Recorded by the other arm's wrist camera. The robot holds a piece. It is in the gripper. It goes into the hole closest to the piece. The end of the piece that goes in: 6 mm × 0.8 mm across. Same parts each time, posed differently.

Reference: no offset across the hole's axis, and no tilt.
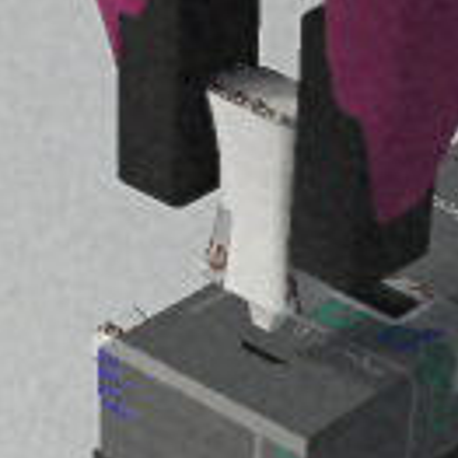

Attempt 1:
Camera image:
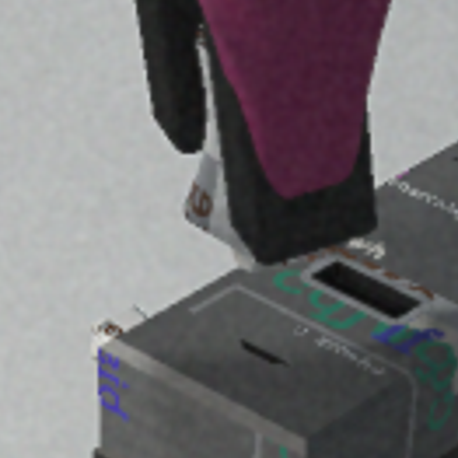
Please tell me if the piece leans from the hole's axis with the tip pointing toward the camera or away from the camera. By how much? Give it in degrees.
Away, 9°

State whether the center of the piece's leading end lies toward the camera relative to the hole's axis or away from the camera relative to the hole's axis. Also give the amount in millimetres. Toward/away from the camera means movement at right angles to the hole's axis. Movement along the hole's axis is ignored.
Away, 2.0 mm

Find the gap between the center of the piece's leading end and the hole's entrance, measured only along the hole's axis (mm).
9.0 mm

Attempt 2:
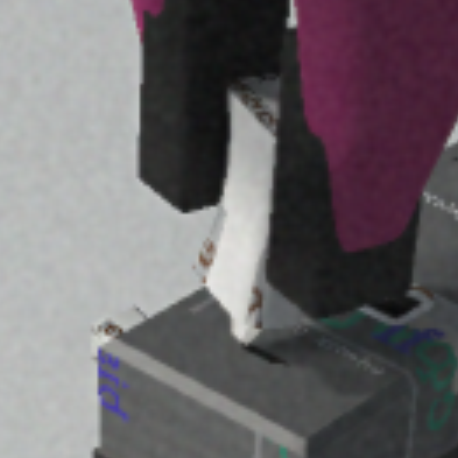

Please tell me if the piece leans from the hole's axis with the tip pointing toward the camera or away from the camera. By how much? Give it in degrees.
Toward, 1°

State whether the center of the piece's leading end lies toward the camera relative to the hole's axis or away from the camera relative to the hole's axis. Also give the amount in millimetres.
Away, 0.4 mm

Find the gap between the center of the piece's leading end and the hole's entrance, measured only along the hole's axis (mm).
1.6 mm

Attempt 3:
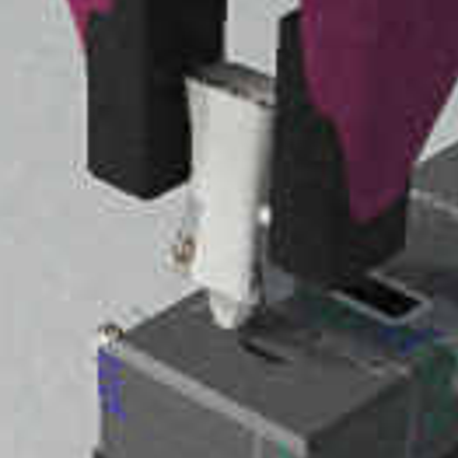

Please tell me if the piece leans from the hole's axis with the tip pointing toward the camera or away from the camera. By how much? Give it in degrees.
Toward, 8°

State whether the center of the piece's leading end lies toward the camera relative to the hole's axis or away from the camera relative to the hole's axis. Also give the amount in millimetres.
Away, 3.8 mm

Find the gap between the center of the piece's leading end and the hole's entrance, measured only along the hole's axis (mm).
0.7 mm
